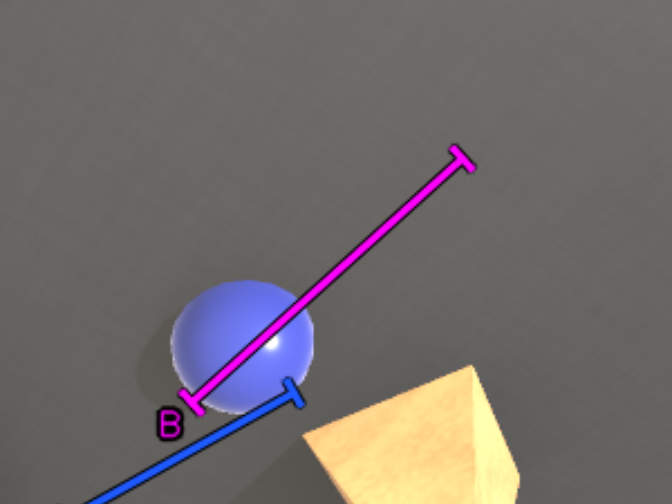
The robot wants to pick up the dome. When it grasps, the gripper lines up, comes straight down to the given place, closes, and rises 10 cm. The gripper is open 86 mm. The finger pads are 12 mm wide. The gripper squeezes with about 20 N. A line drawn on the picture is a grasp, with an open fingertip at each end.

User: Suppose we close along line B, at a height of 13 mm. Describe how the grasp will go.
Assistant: It slips out of the fingers as they lift.
